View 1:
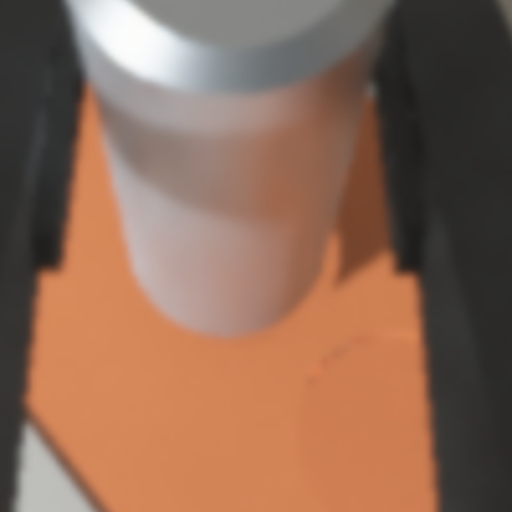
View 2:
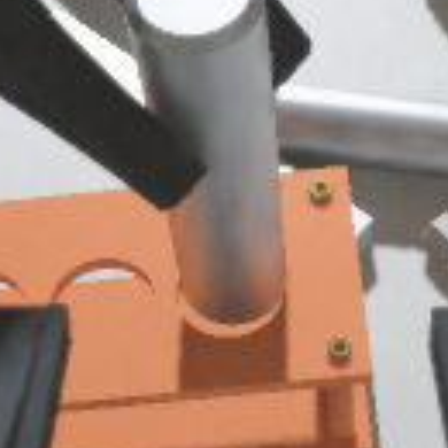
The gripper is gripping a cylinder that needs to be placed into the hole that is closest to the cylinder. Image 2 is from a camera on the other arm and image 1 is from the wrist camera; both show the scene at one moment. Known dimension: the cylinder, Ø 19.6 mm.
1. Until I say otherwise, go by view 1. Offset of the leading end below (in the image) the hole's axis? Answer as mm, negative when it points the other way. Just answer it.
-0.2
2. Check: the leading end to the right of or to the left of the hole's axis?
left
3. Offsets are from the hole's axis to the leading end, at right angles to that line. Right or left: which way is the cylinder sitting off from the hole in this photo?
left
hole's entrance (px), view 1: (241, 246)
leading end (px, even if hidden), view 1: (228, 243)
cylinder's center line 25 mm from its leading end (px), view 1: (228, 172)
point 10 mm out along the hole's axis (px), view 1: (242, 221)
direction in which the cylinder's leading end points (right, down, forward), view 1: [0.00, 0.35, 0.94]
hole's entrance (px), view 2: (230, 290)
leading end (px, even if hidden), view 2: (235, 285)
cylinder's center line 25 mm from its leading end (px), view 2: (223, 205)
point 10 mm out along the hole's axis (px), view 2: (225, 260)
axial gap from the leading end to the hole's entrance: 0.2 mm
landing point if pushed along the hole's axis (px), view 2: (235, 285)
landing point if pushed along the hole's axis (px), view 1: (228, 243)
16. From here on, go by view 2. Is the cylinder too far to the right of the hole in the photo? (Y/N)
Y
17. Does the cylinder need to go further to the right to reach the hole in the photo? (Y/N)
N
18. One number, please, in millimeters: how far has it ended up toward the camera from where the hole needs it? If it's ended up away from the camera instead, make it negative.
-0.9 mm
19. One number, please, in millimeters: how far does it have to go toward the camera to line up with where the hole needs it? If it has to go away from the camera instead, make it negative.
+0.9 mm
